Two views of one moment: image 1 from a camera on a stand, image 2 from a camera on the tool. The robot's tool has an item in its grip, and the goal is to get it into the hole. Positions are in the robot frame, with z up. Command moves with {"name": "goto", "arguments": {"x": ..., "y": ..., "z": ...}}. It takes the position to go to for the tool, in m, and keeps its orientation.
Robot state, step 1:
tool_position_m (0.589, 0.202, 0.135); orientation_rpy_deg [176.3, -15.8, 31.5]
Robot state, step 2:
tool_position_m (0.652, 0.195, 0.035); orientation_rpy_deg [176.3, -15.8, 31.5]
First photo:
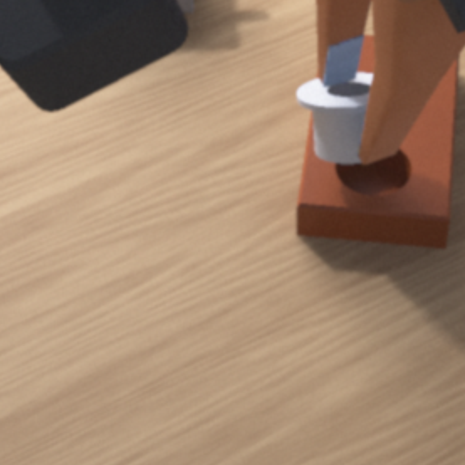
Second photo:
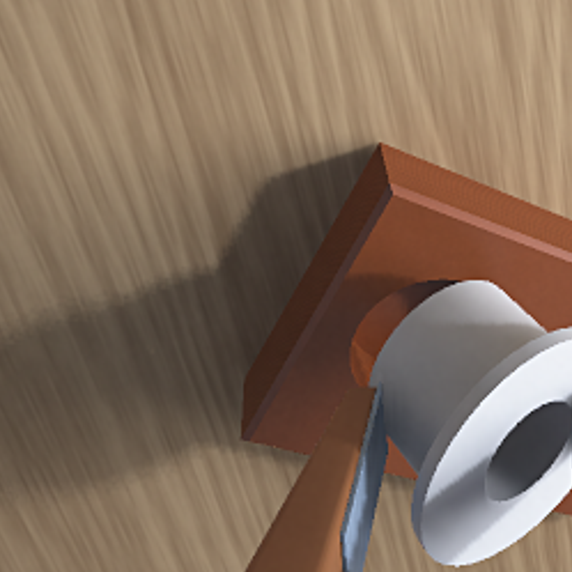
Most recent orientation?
[176.3, -15.8, 31.5]

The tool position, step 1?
(0.589, 0.202, 0.135)

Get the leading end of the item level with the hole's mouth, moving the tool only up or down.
{"name": "goto", "arguments": {"x": 0.652, "y": 0.195, "z": 0.024}}
